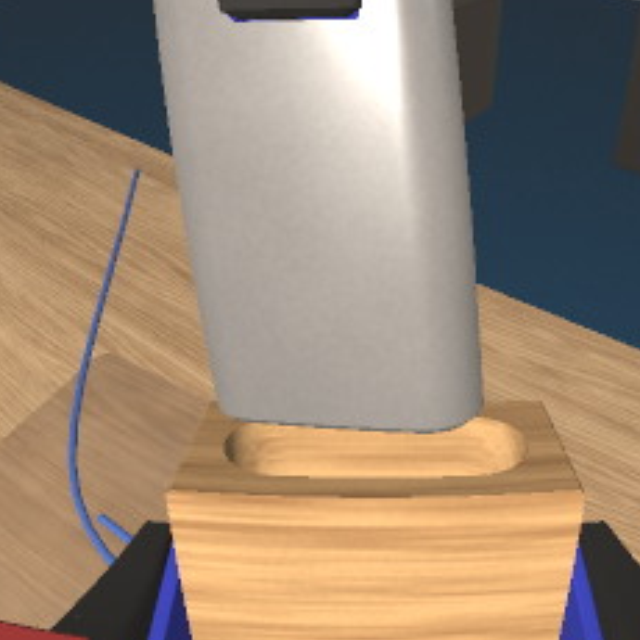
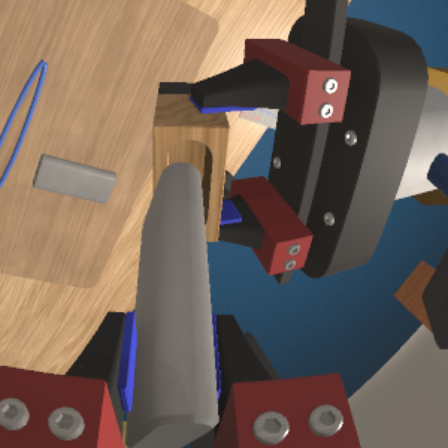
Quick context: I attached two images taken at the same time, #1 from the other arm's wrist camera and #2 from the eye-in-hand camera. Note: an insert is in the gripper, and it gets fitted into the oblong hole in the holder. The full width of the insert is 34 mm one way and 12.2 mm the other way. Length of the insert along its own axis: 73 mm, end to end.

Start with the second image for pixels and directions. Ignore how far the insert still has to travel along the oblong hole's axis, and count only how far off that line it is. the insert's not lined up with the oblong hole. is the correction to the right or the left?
to the right

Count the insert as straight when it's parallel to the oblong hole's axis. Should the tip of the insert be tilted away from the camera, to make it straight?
Yes

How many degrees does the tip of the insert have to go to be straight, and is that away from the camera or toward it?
6°, away from the camera

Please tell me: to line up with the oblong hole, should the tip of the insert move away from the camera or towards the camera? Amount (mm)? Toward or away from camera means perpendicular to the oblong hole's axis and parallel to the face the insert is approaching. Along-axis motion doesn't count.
Towards, 3 mm

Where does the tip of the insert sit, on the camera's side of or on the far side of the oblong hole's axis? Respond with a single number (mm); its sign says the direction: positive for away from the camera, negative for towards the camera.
3

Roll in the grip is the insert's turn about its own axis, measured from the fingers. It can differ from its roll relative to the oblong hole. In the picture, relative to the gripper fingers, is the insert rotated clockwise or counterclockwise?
It's rotated clockwise.

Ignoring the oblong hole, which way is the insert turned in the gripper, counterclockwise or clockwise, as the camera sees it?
It's turned clockwise in the gripper.

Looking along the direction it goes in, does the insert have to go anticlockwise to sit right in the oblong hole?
Yes
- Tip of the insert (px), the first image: (346, 409)
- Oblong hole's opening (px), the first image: (375, 445)
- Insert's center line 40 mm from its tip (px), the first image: (304, 78)
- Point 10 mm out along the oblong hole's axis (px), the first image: (375, 368)
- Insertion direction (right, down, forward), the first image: [0.00, 0.98, 0.21]
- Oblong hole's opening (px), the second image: (188, 190)
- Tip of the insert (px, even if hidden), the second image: (170, 202)
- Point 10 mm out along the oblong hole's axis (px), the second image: (189, 208)
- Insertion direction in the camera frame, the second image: [0.00, -0.46, 0.89]
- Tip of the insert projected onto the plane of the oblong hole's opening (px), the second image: (170, 199)
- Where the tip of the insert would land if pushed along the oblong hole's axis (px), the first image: (346, 421)

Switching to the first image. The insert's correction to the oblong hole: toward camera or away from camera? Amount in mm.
Toward camera, 6 mm.

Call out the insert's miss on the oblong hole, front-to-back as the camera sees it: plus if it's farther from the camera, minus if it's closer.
+6 mm
